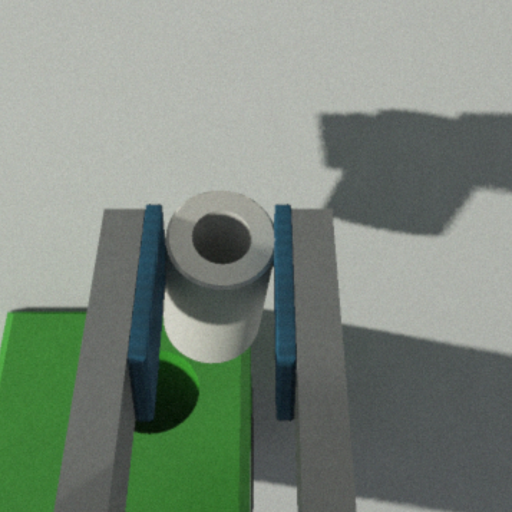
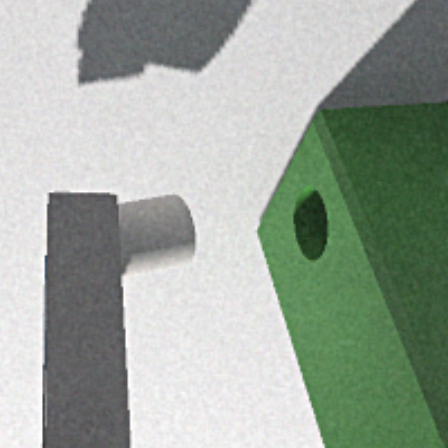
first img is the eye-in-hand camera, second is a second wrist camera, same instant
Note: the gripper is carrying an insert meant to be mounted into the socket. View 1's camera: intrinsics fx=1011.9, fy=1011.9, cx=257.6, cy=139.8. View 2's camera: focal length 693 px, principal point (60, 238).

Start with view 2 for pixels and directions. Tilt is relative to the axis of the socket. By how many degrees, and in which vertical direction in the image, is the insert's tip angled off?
6° up

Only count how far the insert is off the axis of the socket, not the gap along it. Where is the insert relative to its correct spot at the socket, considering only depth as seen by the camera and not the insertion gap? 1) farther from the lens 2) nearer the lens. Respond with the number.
2

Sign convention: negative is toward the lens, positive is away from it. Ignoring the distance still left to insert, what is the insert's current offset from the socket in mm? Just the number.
-11.2

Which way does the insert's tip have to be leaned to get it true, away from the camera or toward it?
Toward

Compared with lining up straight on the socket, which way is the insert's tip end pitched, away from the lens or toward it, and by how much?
Away from the lens, 10°

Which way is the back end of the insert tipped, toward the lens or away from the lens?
Toward the lens
